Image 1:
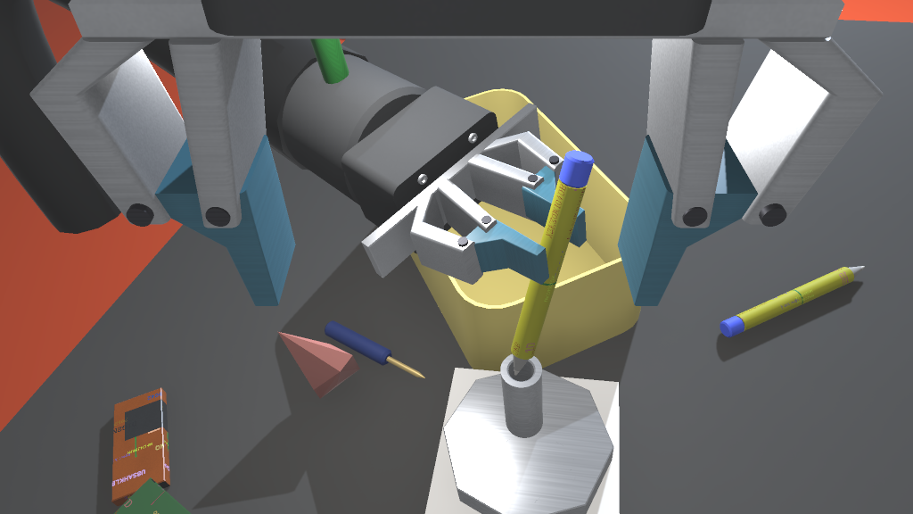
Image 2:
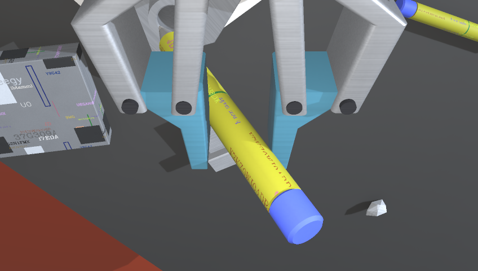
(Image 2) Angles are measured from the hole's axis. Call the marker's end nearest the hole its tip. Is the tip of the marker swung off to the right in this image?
No.

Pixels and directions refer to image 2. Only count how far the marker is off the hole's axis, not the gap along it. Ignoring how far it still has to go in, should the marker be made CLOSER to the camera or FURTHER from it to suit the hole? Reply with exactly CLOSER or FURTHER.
CLOSER

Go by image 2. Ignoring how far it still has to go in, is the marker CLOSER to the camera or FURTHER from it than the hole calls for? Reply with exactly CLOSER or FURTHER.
FURTHER

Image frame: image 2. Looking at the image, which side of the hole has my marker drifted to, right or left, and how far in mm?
Left, 5 mm
